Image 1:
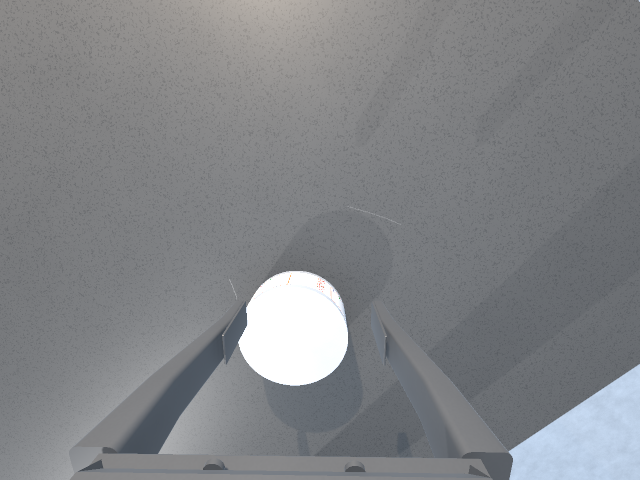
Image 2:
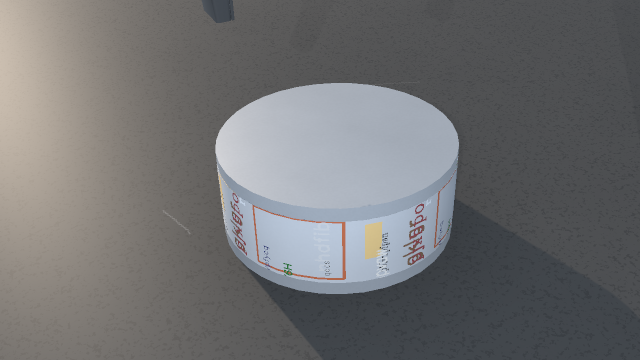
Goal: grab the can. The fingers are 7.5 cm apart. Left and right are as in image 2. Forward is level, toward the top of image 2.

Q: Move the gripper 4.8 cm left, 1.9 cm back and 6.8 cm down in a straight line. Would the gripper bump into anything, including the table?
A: Yes.
